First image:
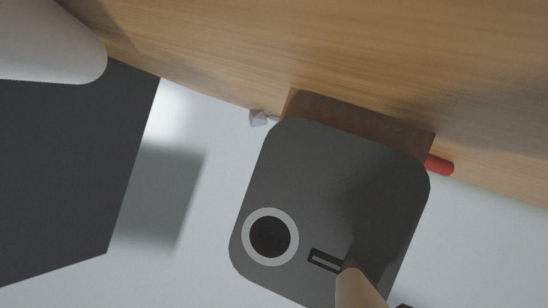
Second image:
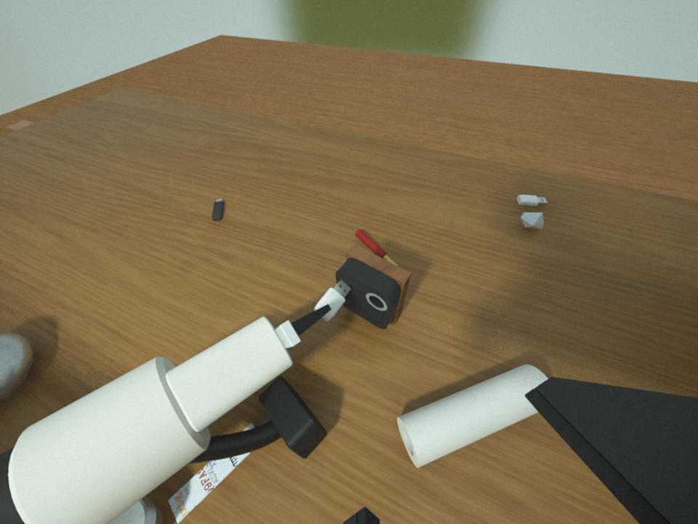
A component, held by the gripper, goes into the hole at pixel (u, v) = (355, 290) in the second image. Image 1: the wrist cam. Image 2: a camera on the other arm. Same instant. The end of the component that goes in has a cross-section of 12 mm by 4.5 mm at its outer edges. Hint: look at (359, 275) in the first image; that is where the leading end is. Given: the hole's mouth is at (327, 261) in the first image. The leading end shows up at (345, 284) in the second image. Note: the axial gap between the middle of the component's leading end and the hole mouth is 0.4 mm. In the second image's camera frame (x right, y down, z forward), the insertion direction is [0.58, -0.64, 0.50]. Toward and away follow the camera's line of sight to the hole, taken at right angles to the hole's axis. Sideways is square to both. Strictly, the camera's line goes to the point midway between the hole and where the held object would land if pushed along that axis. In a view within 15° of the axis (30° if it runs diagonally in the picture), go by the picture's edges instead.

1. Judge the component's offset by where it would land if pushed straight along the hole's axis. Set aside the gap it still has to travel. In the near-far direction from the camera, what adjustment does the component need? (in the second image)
Move it nearer the camera.

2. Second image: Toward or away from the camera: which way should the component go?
Toward the camera

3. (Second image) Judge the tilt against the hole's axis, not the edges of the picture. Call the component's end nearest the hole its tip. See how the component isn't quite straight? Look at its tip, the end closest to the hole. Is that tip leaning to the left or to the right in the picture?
Left

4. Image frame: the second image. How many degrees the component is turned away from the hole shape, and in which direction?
29° clockwise

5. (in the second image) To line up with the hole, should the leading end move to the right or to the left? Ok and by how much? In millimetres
right, 10 mm

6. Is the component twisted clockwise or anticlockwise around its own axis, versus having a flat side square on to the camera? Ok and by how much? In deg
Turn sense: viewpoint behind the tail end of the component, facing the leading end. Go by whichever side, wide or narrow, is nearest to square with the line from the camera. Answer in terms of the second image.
Unclear from this view: probably between 13 degrees clockwise and 21 degrees anticlockwise. I'd look again from closer, or from another side.
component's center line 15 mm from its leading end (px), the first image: (363, 301)
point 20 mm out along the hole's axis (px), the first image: (327, 295)
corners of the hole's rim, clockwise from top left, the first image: (311, 246), (348, 262), (342, 276), (306, 260)
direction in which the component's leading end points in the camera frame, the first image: [0.23, 0.00, 0.97]
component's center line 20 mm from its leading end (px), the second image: (332, 301)
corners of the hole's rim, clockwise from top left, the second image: (349, 284), (361, 291), (361, 295), (349, 288)
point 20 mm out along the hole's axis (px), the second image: (341, 306)
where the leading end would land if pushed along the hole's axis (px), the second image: (345, 284)
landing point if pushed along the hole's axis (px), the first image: (359, 274)

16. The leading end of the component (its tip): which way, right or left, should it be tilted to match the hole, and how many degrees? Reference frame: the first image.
Left, 2°
